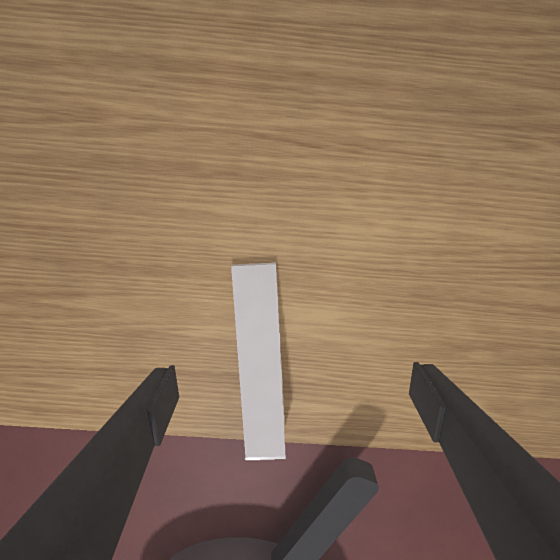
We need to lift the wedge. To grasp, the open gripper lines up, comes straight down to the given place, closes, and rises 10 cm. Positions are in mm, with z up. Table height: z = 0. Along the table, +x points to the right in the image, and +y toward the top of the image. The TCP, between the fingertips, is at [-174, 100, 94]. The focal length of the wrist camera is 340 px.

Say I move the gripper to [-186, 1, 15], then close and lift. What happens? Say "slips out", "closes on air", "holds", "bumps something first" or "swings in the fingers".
holds

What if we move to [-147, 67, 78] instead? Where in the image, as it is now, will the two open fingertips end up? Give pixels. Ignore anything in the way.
[270, 426] and [453, 423]

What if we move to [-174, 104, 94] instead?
[175, 369] and [412, 366]
